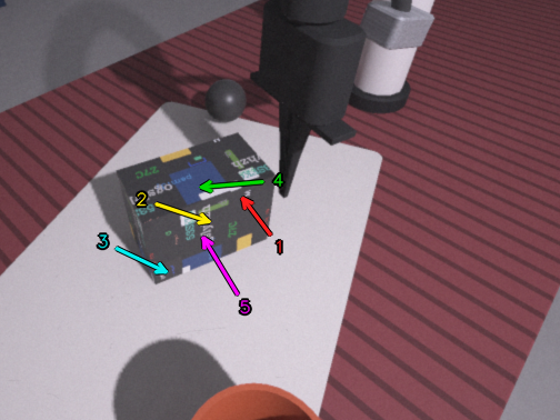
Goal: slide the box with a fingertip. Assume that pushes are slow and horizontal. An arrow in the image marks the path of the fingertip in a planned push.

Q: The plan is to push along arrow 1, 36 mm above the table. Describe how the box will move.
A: It slides, and turns counterclockwise by about 25° (seen from above).
